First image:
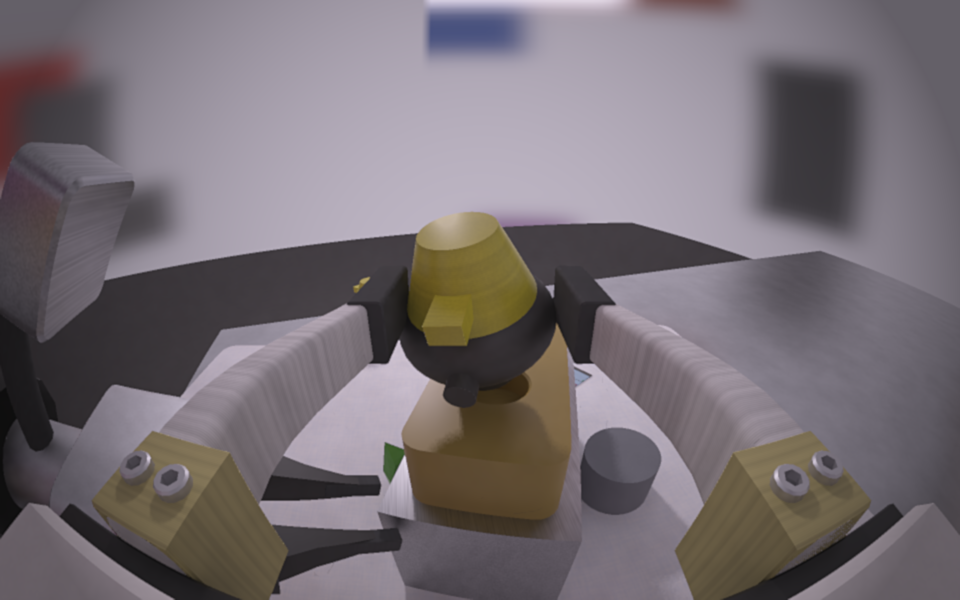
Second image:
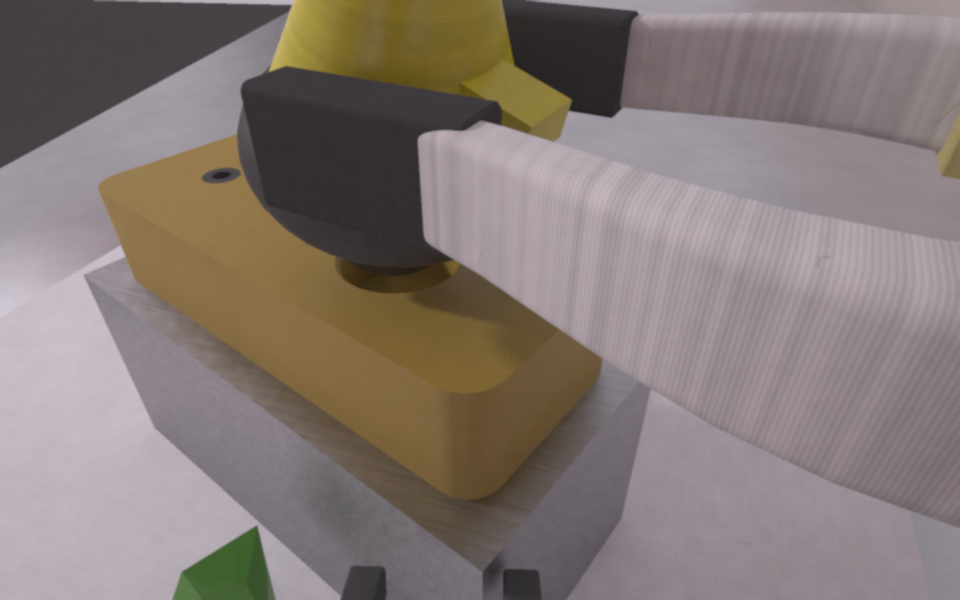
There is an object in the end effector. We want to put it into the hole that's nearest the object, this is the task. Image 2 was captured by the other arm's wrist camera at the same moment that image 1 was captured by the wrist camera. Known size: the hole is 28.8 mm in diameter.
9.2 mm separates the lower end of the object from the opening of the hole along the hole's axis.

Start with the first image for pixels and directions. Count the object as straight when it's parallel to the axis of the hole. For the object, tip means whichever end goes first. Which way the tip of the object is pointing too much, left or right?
It points too much to the right.
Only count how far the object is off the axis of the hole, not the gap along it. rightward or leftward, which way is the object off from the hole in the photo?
leftward
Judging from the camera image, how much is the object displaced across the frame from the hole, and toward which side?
3.7 mm toward the left
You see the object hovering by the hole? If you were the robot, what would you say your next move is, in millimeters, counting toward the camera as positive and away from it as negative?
-0.9 mm
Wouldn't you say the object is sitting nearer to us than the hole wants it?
Yes
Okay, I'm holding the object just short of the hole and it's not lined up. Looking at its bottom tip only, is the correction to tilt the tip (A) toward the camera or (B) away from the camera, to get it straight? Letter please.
A
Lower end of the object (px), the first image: (486, 365)
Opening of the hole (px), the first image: (495, 382)
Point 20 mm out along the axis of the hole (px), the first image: (496, 340)
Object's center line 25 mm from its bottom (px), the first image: (476, 318)
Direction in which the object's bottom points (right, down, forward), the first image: [0.16, 0.79, 0.59]
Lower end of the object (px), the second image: (390, 230)
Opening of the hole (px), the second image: (400, 256)
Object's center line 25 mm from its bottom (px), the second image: (395, 140)
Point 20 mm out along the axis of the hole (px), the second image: (392, 179)
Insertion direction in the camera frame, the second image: [0.00, 0.81, 0.59]
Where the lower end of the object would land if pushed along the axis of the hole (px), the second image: (393, 264)
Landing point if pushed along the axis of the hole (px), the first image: (486, 383)
